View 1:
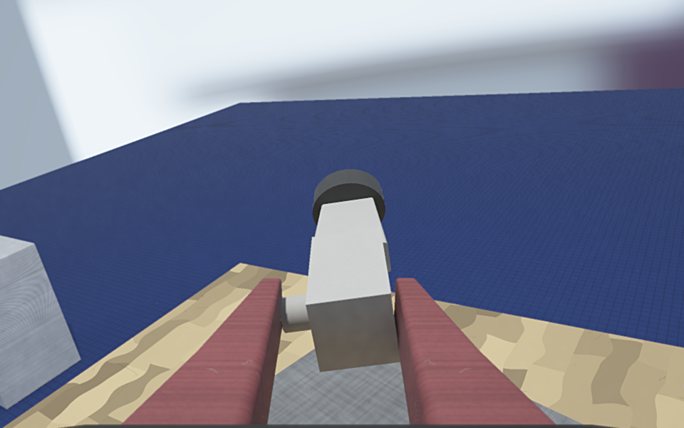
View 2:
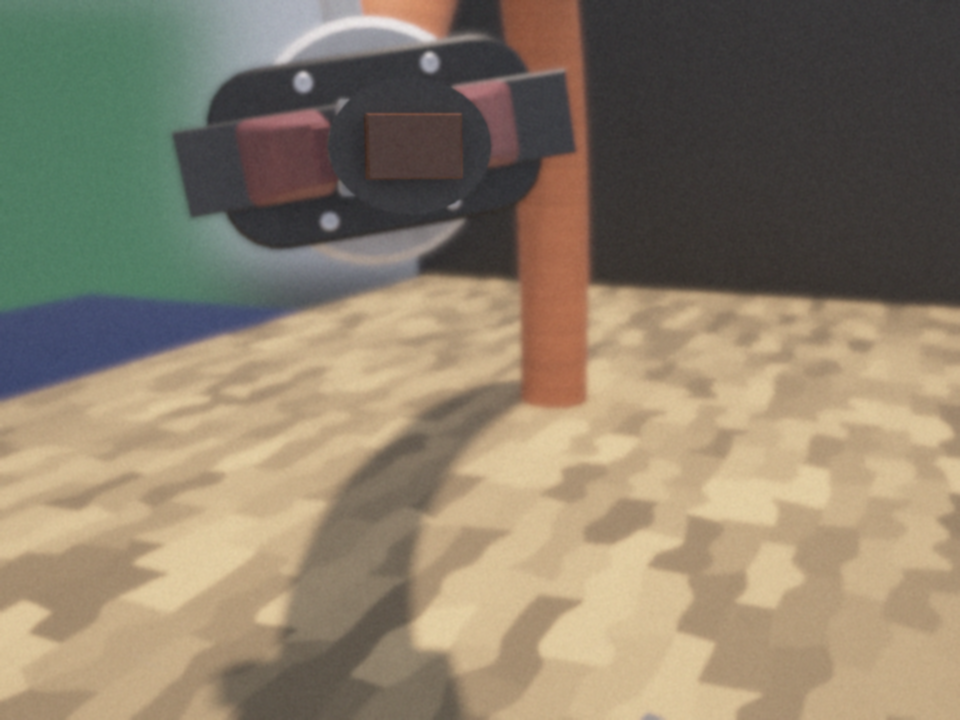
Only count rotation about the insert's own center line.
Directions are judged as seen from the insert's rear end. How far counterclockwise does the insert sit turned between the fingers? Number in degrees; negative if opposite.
9

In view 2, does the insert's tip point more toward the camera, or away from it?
Toward

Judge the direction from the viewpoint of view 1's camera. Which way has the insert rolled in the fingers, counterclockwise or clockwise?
Counterclockwise

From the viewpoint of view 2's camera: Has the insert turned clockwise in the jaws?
Yes

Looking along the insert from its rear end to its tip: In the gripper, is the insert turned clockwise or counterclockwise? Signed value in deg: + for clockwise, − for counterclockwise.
-9

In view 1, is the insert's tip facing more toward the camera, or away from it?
Away
